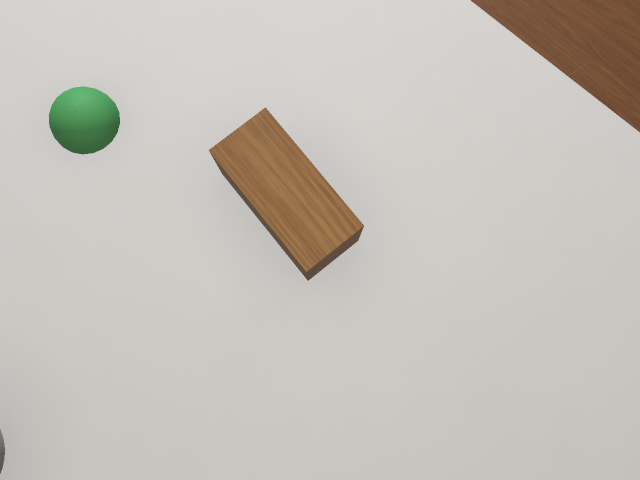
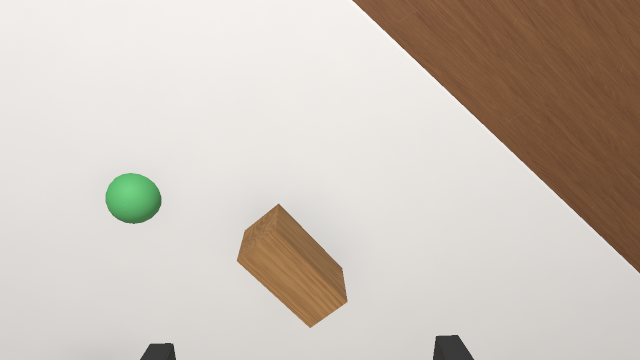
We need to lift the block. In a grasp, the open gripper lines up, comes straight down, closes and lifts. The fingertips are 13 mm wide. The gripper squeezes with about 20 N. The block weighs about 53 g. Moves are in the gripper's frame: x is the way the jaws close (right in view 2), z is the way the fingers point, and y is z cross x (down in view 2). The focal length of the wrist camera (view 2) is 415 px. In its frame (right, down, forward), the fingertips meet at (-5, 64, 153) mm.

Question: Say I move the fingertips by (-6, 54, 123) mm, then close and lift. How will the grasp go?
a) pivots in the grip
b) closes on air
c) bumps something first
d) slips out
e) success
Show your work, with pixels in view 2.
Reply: Open fingertips: (227, 280) and (365, 277)
Their height above the table: 19 mm
Way in: clear.
The fingers overlap it by 20 mm from their tips.
Width at the pads: 49 mm
Once gripped, the pads press on it about 5° from head-on.
Weight: about 53 g
Center of mass: (294, 264), 15 mm horizontally from the middle of where it's gripped
The pads can hold that.
Answer: e
